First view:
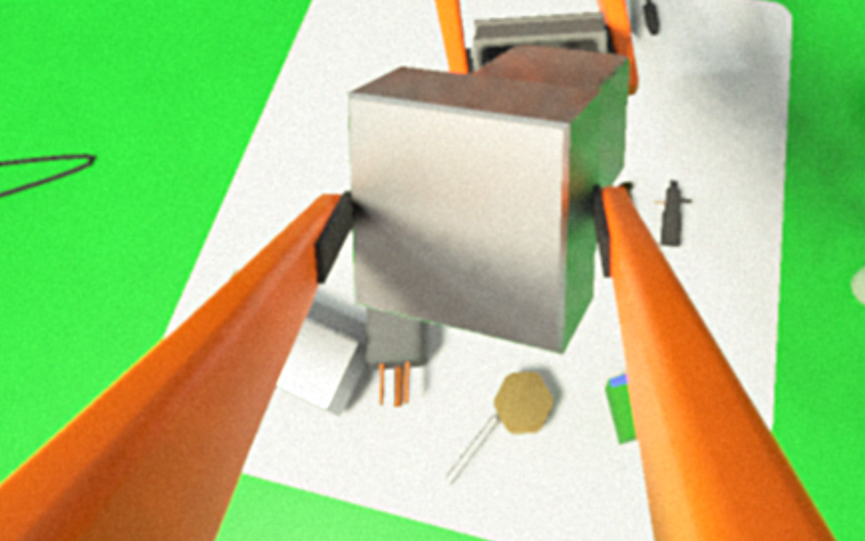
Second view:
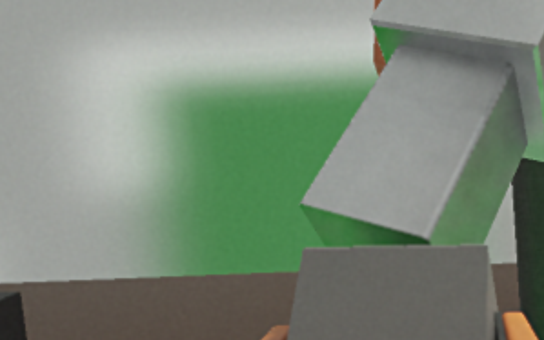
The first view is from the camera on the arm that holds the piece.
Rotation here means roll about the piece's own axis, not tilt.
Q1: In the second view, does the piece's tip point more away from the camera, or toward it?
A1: toward
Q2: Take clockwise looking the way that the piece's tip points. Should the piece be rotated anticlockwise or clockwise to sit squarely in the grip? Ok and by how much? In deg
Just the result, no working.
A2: anticlockwise, 3°
